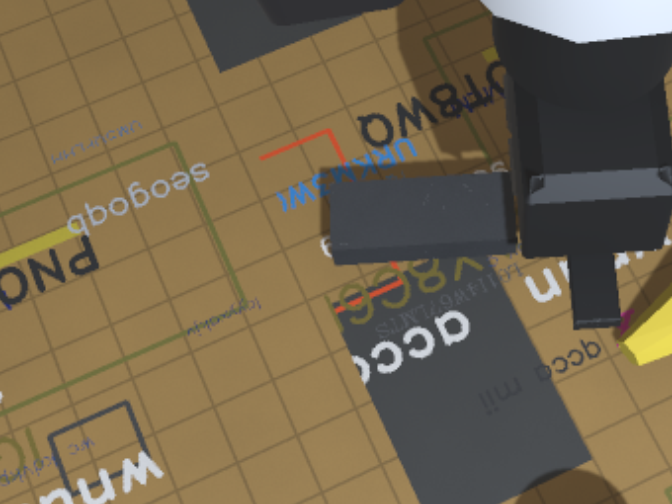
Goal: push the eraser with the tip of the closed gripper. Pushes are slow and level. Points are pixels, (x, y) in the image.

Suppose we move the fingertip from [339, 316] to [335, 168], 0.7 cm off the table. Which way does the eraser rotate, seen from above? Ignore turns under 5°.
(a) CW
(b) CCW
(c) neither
a
